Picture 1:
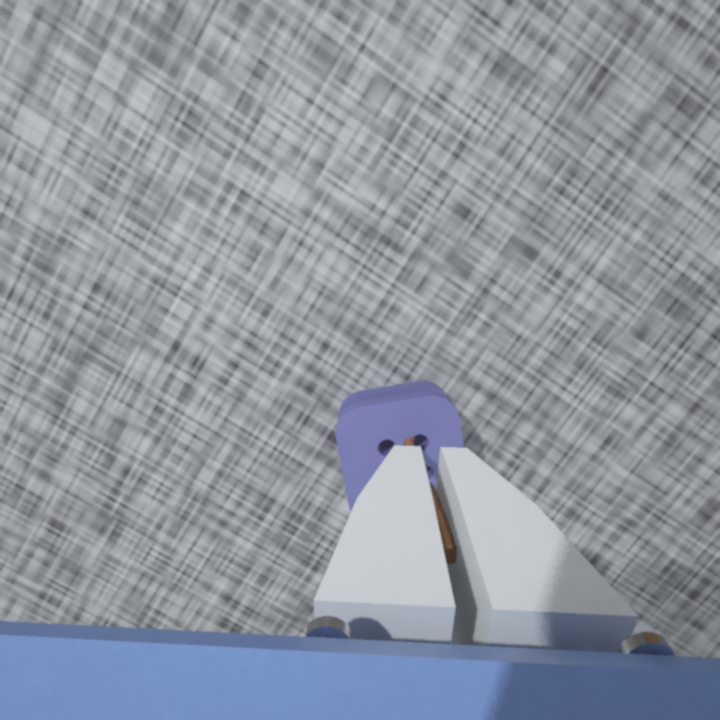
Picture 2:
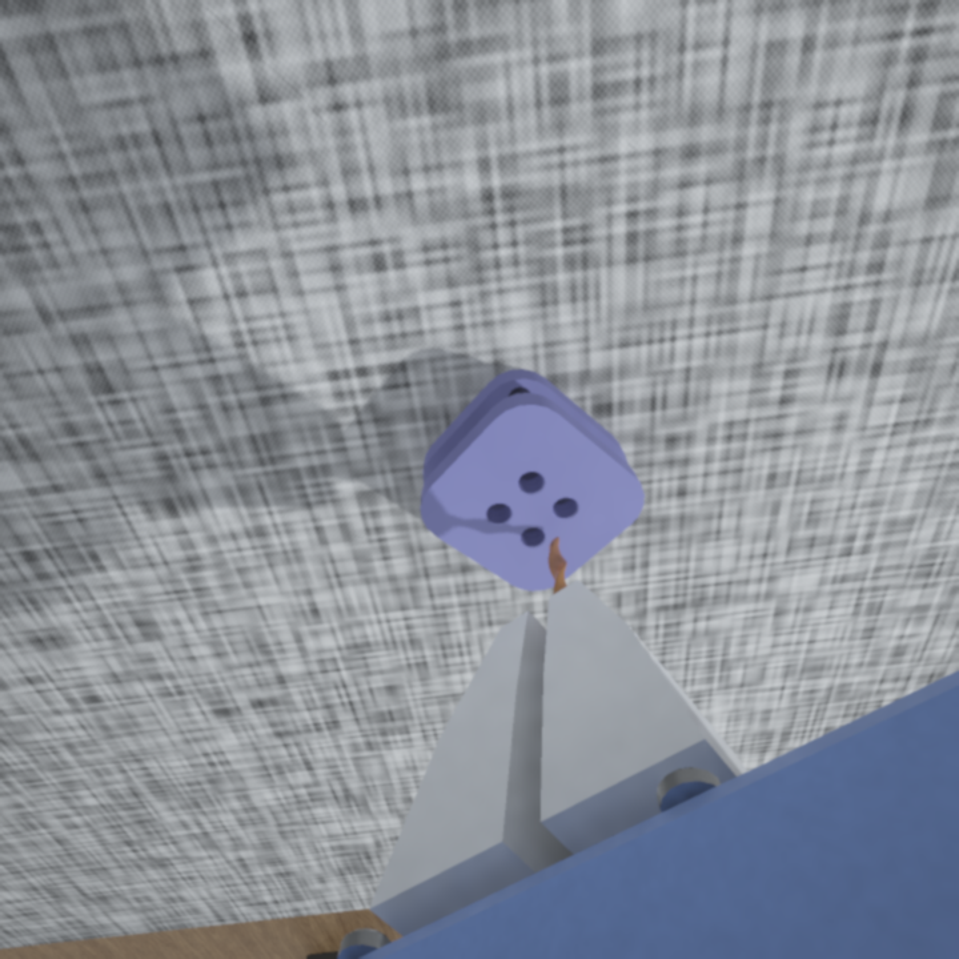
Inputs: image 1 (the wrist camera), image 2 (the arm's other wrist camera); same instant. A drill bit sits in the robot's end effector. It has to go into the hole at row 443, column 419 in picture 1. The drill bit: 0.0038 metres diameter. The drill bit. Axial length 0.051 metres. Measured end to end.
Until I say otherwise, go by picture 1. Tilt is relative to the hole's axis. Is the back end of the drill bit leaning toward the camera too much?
No

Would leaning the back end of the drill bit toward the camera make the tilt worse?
No

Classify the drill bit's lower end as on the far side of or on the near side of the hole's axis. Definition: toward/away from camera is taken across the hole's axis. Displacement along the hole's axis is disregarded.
Near side

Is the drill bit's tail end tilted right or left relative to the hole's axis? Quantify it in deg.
2 deg right

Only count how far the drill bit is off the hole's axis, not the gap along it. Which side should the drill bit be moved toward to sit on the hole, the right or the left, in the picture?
right
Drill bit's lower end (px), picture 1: (408, 439)
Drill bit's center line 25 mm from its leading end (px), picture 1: (424, 482)
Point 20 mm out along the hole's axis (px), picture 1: (430, 473)
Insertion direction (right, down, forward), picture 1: [0.01, -0.19, 0.98]
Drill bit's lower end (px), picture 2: (554, 543)
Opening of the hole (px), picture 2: (532, 538)
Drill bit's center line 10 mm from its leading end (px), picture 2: (560, 575)
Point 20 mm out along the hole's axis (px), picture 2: (546, 604)
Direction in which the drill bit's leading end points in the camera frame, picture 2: [0.00, -0.53, 0.85]
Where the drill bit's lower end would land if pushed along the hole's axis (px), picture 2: (552, 535)
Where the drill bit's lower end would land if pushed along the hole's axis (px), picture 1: (407, 436)

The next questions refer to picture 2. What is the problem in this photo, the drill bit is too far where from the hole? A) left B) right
B
